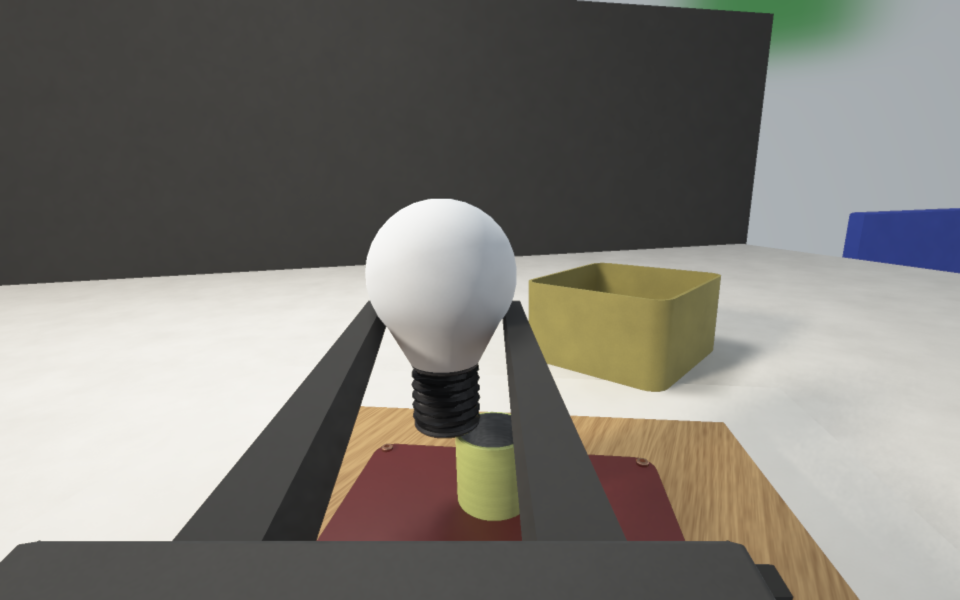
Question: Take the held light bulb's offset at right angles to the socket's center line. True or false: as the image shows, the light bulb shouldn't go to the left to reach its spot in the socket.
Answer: True
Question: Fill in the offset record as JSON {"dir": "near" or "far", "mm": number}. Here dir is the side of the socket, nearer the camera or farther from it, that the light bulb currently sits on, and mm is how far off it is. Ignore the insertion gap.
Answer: {"dir": "near", "mm": 1.3}
